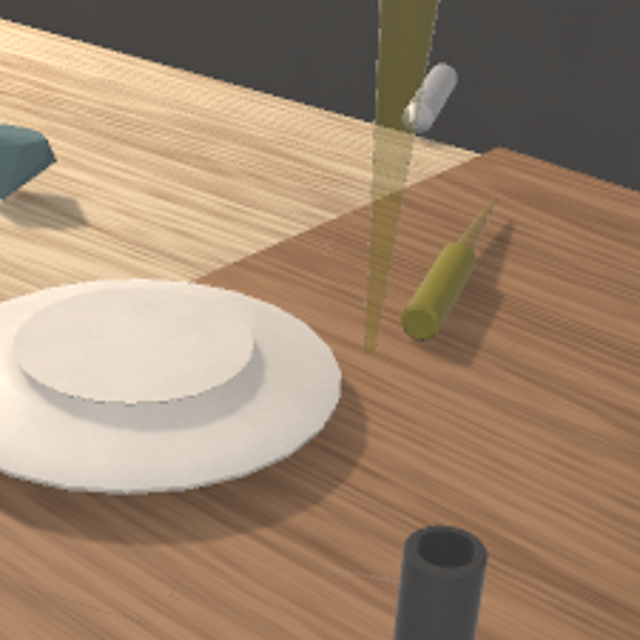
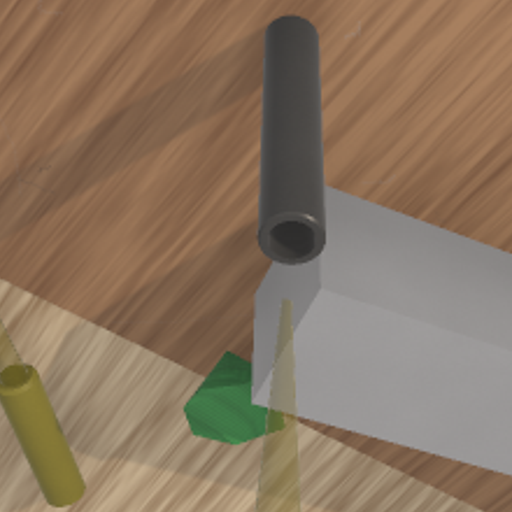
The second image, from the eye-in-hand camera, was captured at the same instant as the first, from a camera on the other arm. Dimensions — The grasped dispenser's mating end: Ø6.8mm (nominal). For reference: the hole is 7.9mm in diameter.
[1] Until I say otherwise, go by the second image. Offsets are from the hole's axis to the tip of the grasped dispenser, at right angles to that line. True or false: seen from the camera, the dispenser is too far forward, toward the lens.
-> True
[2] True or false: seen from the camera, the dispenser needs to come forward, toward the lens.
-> False
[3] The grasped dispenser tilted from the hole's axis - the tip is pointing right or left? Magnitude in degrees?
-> 1° right
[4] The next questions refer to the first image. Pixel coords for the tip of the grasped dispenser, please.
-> (369, 351)
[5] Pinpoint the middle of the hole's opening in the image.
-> (445, 548)
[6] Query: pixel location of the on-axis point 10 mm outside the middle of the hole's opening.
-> (454, 485)
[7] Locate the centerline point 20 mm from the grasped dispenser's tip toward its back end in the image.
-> (387, 193)
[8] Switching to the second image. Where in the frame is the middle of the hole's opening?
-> (292, 240)
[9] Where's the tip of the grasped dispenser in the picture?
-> (286, 302)
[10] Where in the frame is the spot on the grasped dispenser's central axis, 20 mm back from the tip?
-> (282, 411)
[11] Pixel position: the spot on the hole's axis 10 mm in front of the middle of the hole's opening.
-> (292, 280)
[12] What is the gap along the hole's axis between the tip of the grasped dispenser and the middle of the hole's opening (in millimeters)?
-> 28.7
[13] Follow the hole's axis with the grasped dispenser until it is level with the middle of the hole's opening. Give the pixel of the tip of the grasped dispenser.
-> (287, 179)
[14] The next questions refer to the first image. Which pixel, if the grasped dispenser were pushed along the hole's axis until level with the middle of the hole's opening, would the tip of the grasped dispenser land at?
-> (352, 544)
